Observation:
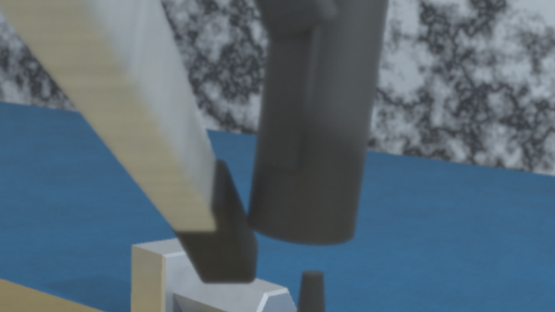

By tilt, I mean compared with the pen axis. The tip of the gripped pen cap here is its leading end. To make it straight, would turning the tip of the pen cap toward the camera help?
Yes
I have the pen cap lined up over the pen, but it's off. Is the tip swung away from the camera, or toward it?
Away from the camera.
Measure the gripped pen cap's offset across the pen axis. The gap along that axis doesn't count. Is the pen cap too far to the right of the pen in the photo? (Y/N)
N
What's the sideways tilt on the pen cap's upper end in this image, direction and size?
Right, 5°
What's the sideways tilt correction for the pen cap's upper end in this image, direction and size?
Left, 5°
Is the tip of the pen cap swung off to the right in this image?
No.
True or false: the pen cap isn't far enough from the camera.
True
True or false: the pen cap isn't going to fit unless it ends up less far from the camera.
False
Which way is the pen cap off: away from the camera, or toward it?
toward
